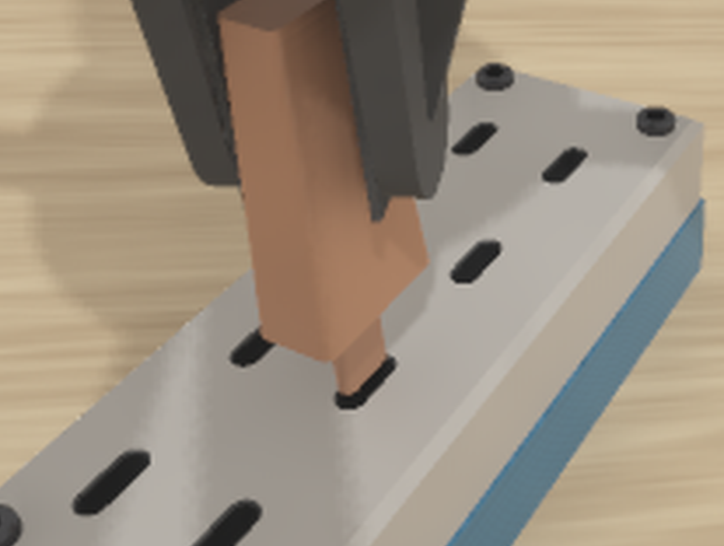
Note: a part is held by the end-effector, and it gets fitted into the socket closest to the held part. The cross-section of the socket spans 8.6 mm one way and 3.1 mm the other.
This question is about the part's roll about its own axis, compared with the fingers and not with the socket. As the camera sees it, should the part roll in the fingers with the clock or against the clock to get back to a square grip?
against the clock

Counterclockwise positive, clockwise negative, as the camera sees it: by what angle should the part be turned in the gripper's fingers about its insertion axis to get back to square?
21°

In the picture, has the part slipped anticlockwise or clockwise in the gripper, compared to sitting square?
clockwise
